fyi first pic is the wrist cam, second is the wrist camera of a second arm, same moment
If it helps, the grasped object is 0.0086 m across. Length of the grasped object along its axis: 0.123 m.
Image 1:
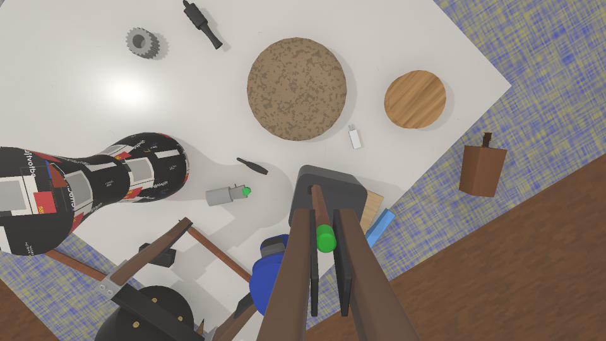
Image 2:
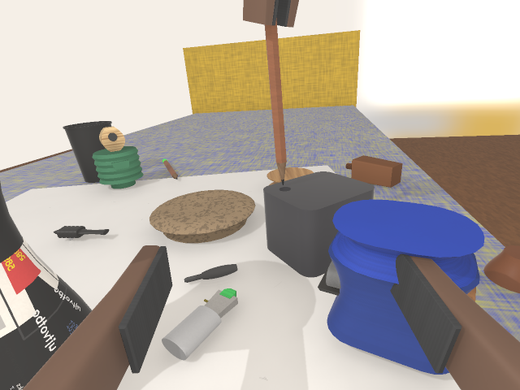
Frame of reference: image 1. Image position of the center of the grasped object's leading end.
[315, 184]
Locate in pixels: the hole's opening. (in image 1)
[311, 190]
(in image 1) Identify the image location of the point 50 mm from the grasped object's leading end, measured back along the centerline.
[318, 198]
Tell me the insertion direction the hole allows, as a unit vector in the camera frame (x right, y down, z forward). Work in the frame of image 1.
[-0.01, -0.16, 0.99]
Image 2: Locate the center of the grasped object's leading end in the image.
[283, 184]
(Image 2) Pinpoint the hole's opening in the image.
[285, 189]
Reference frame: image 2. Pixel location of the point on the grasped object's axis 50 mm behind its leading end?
[277, 116]
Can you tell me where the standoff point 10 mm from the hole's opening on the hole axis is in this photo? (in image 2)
[284, 176]
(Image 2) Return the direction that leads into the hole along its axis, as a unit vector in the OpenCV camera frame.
[0.07, 0.93, 0.37]
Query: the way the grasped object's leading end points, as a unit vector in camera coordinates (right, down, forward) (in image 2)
[0.10, 0.93, 0.34]
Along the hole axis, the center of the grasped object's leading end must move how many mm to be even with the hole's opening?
1.0 mm
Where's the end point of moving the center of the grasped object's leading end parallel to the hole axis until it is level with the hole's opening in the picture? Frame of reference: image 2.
[283, 186]
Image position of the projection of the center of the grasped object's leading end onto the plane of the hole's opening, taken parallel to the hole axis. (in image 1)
[315, 184]
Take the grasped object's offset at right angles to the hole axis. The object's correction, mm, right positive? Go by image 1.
-3.9 mm
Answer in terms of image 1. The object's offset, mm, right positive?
3.9 mm
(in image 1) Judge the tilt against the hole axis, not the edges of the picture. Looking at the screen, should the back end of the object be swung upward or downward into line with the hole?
downward
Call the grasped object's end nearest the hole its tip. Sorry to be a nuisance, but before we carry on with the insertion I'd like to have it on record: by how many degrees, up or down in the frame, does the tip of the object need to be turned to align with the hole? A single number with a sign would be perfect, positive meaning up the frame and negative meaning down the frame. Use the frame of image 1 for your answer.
+2°
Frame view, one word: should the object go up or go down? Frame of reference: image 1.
down
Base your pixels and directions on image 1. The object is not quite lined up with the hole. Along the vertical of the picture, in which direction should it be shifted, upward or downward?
Downward
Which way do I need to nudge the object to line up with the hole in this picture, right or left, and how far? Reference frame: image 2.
Right, 1.4 mm
